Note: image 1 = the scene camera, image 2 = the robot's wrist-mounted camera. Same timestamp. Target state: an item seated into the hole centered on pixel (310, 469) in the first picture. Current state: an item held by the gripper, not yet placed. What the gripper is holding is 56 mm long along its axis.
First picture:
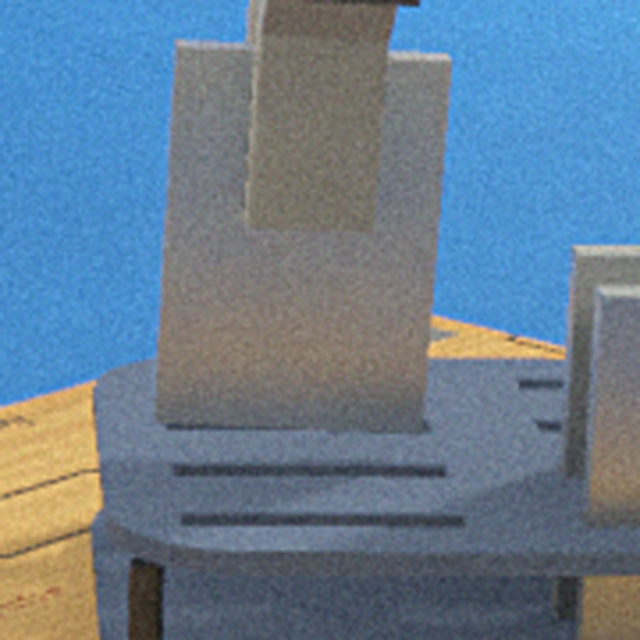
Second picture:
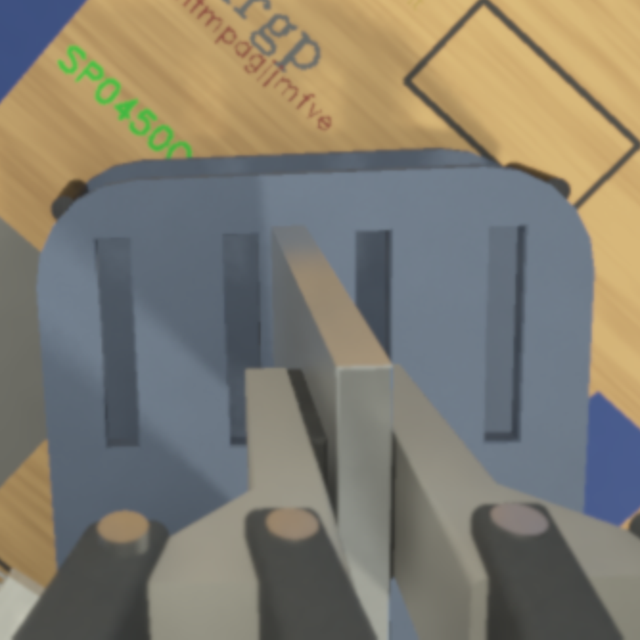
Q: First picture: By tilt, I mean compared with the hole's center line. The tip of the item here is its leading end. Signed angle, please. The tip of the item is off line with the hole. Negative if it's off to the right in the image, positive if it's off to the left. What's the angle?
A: 2°

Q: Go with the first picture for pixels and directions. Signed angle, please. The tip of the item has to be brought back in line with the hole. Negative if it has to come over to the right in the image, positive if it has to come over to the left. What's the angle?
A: -2°

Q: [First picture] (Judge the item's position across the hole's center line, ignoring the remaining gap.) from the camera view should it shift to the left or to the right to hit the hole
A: to the right

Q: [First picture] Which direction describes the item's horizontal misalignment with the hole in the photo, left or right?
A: Left

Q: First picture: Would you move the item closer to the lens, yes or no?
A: Yes

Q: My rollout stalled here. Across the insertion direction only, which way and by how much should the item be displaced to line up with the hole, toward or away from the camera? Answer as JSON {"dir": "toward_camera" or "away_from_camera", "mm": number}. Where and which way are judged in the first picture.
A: {"dir": "toward_camera", "mm": 7}
